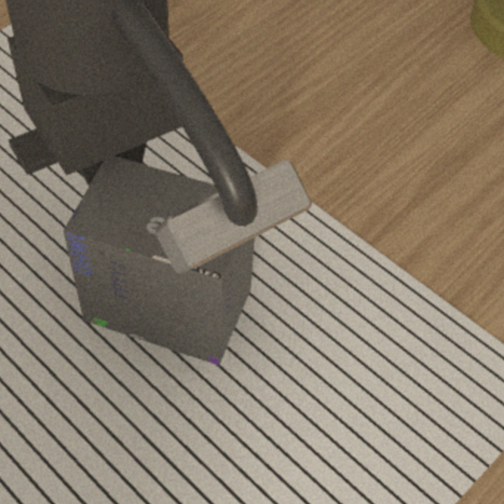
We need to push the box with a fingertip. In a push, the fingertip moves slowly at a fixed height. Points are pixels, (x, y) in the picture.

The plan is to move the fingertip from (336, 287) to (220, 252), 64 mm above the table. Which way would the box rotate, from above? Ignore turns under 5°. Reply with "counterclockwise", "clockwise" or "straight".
straight
